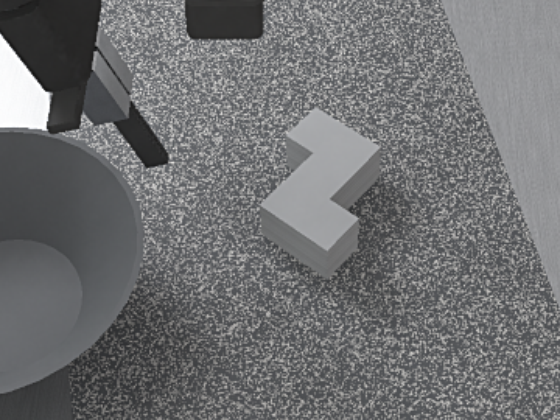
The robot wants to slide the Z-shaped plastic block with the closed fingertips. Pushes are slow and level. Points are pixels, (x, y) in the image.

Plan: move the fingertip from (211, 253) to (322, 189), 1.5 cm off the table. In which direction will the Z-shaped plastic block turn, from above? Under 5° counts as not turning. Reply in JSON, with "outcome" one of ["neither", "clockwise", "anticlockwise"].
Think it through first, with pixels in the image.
In the image, it goes mostly right.
The center of mass is at (321, 190).
The push's line passes through the center of mass.
Pushing right, through the center of mass, slides it with almost no turn.
Answer: {"outcome": "neither"}
